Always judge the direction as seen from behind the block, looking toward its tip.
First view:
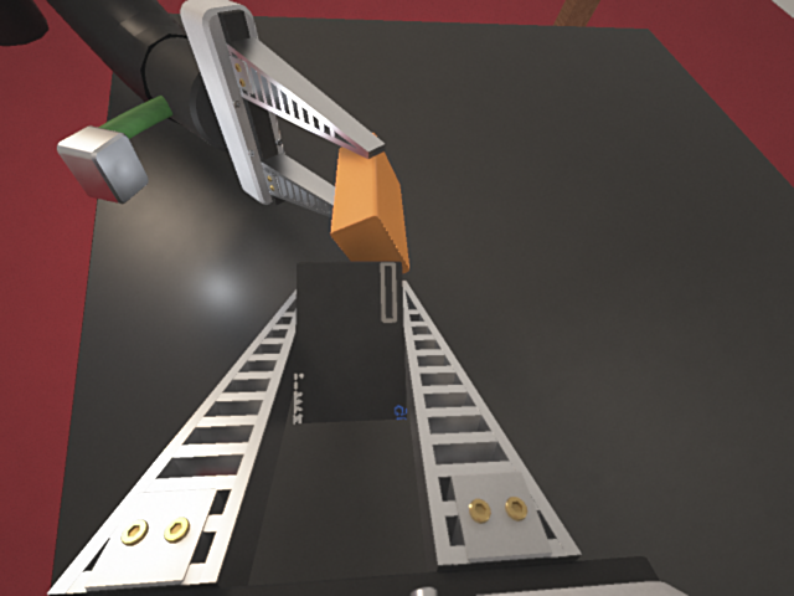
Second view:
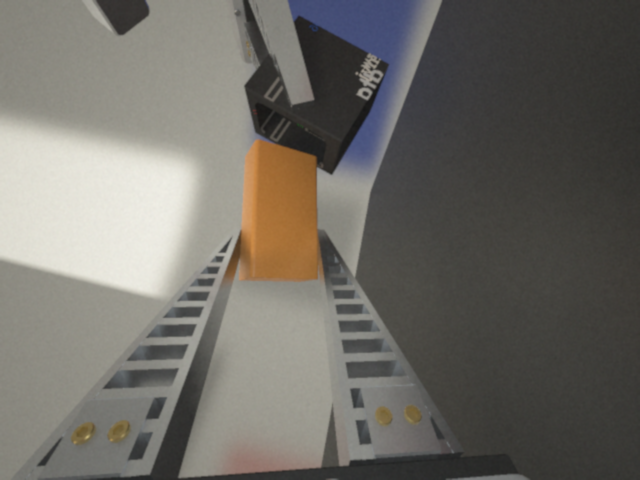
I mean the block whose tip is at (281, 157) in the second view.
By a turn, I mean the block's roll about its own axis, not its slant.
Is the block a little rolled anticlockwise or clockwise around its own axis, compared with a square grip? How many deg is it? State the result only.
26 degrees clockwise

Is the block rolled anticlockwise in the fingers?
No
